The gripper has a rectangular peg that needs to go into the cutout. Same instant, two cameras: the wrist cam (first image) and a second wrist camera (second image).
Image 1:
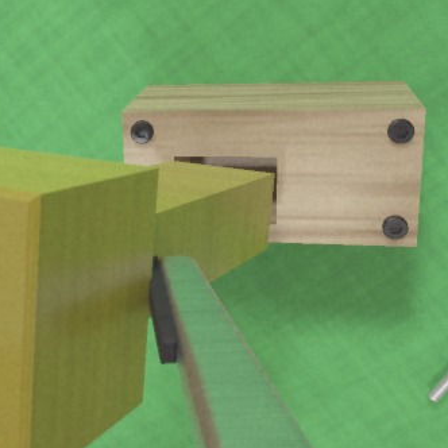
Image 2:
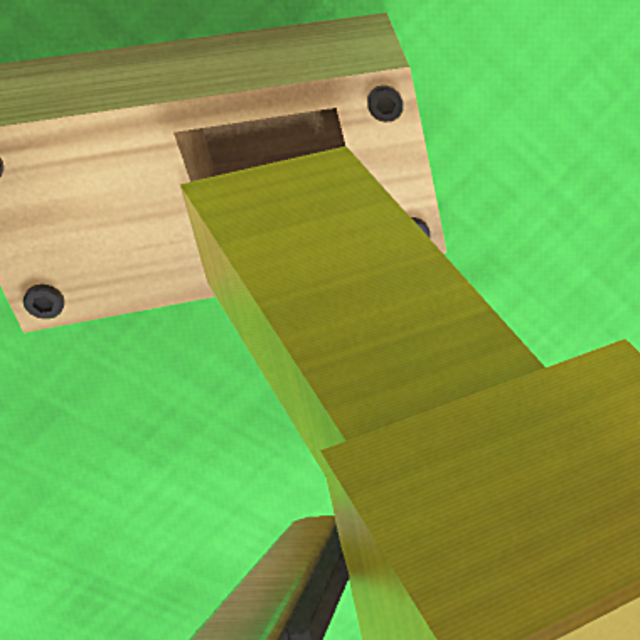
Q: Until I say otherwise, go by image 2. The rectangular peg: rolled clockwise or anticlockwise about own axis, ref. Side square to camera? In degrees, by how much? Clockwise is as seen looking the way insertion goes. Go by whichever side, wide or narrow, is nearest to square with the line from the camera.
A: Clockwise, 21°
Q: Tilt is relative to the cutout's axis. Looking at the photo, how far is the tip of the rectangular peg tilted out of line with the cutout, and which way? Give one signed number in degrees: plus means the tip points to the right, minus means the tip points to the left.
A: -18°
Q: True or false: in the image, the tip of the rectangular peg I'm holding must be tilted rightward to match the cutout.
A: True
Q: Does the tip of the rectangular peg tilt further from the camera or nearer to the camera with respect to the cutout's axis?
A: Nearer
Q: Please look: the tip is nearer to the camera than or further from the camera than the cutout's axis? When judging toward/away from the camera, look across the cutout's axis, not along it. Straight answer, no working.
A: Further
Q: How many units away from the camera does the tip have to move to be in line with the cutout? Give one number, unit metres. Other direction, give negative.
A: -0.0015
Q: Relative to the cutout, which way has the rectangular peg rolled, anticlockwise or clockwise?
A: Clockwise
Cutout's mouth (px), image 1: [225, 190]
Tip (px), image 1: [218, 203]
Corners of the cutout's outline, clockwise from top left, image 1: [174, 156], [277, 156], [276, 224], [175, 221]
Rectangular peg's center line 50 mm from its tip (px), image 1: [124, 238]
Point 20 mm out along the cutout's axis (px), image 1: [218, 214]
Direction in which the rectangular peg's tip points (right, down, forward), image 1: [0.52, -0.12, 0.85]
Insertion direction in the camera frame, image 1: [0.25, -0.30, 0.92]
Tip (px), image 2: [276, 214]
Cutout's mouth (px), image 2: [271, 171]
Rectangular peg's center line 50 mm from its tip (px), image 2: [402, 383]
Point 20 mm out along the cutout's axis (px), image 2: [272, 214]
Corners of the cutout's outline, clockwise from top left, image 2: [173, 132], [336, 107], [360, 206], [208, 233]
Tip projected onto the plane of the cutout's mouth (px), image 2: [275, 179]
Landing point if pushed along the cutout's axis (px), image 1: [224, 184]
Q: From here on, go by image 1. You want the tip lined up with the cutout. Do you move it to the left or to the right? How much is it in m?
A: Right, 0.0007 m
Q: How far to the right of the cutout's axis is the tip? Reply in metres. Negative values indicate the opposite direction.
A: -0.0007
